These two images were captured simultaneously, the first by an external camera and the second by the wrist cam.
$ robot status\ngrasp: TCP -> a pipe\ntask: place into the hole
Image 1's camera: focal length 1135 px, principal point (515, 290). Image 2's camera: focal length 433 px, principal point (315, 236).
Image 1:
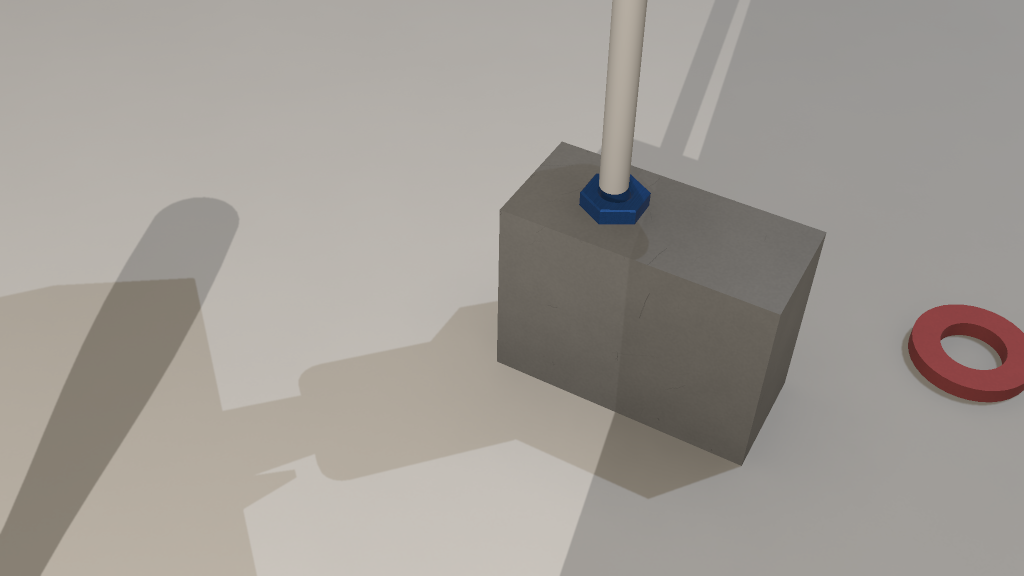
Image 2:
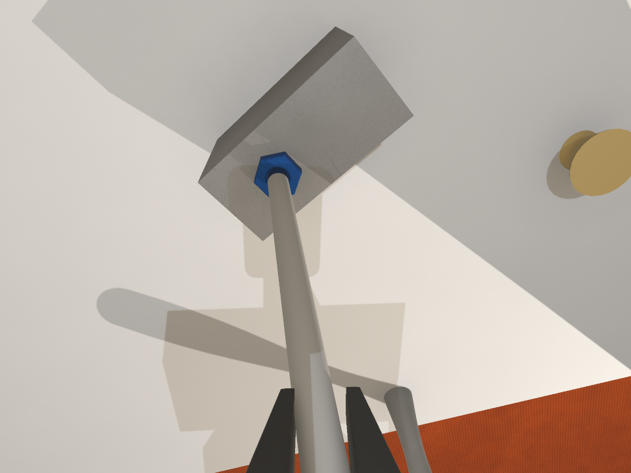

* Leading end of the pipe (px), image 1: (613, 184)
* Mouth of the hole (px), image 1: (615, 191)
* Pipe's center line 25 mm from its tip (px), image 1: (620, 104)
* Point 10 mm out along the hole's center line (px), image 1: (619, 158)
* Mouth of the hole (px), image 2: (277, 178)
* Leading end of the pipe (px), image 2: (278, 182)
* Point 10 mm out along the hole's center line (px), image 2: (277, 188)
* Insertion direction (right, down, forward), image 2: [-0.07, -0.48, 0.87]
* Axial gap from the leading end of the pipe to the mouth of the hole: 2.5 mm
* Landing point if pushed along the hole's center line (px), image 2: (278, 180)
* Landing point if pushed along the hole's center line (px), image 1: (613, 192)
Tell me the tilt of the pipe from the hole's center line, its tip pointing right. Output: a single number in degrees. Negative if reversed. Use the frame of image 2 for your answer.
-4.3
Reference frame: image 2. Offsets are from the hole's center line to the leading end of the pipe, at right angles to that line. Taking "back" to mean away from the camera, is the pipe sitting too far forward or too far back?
too far back
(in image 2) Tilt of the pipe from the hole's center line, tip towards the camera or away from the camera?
Towards
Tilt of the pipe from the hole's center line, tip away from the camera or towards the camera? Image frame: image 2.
Towards
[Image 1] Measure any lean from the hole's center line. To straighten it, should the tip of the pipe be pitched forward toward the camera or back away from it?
The tip should be pitched forward toward the camera.
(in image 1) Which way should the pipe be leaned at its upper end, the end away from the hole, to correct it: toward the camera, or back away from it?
Back away from it
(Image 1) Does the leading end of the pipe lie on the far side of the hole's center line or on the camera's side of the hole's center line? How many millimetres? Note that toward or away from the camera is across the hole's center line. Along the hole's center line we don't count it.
0.4 mm to the camera's side
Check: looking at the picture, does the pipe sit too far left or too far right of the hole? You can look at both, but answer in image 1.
Too far left
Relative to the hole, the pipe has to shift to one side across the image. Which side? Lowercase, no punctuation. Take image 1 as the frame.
right
